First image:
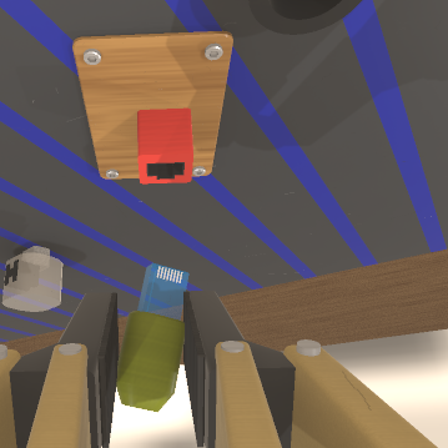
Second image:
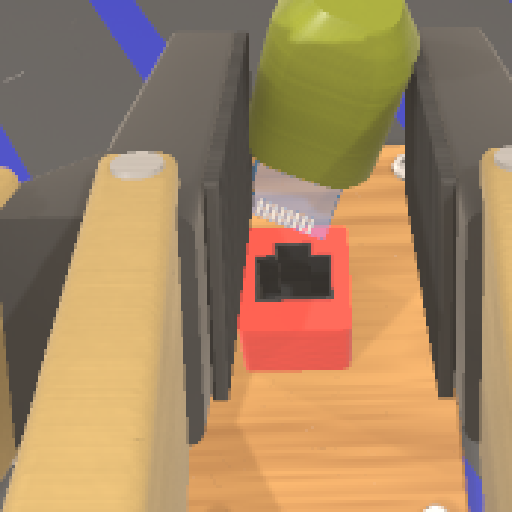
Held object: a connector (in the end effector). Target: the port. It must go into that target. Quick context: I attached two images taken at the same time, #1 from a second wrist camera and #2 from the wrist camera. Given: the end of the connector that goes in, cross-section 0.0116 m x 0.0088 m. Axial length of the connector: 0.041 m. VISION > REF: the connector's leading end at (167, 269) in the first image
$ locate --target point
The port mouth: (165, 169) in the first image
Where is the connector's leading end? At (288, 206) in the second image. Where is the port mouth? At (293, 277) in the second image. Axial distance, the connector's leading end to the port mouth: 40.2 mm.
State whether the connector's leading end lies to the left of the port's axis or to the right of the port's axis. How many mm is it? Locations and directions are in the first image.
0.4 mm left
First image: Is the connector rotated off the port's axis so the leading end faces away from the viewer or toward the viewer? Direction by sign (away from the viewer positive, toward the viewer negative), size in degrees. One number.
-7
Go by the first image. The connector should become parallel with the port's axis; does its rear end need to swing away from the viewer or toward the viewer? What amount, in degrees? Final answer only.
7° toward
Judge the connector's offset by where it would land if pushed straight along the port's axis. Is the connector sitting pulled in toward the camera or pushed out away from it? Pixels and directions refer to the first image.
Pulled in toward the camera, 7.4 mm.
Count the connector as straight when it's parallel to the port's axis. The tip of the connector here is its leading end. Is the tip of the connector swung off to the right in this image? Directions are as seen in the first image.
Yes.
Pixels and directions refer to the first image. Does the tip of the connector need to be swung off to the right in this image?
No.
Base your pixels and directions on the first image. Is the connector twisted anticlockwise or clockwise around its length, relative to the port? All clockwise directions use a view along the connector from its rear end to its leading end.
Clockwise
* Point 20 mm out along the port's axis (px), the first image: (167, 220)
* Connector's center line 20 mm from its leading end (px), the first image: (154, 334)
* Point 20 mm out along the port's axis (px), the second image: (289, 223)
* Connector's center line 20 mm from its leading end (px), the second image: (319, 114)
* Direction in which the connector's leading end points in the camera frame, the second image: [-0.19, 0.71, 0.68]
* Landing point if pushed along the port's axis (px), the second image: (298, 321)
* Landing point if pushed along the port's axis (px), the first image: (163, 157)
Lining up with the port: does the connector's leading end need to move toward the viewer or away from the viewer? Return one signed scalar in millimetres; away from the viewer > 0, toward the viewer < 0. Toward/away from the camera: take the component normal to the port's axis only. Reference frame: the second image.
7.4
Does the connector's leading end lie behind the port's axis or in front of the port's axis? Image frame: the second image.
In front
